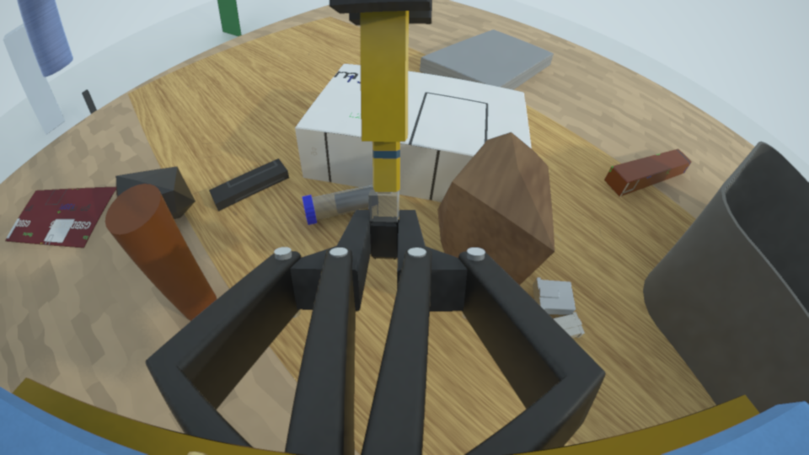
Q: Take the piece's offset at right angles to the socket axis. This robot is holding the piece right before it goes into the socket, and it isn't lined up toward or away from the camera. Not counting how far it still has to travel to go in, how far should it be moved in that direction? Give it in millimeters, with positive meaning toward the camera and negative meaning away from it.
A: -60.5 mm
